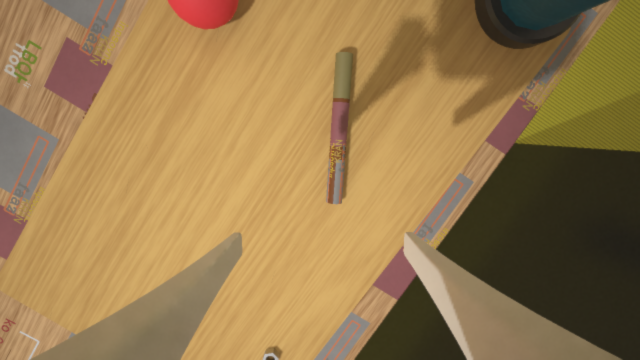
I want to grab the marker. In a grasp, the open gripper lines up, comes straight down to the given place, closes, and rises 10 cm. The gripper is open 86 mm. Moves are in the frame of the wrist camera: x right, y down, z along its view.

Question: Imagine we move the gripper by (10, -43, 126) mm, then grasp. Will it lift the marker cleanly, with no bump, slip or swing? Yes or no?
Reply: No
